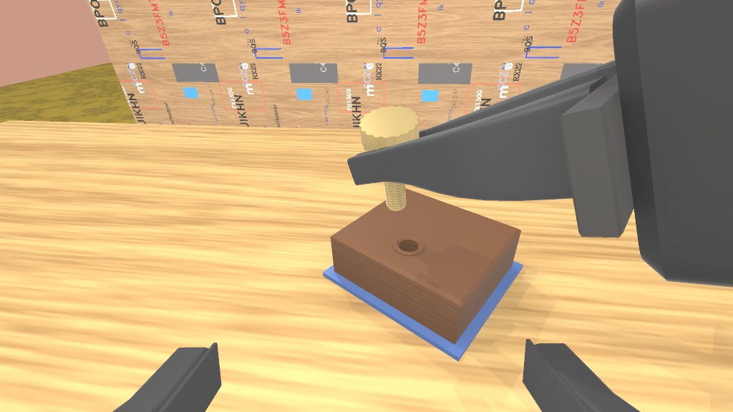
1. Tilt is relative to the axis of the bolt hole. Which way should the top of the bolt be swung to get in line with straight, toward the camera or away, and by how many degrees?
Away from the camera, 13°
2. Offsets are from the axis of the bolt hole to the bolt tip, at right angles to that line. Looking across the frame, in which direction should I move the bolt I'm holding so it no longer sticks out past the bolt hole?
To the right.
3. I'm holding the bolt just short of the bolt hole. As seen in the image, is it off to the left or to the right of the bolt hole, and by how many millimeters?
To the left, 7 mm
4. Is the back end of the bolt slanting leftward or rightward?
It slants leftward.
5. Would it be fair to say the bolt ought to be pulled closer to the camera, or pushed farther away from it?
pushed
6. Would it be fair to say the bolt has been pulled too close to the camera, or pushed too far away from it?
pulled
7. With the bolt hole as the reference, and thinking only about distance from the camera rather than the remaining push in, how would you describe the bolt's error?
Closer to the camera than the target
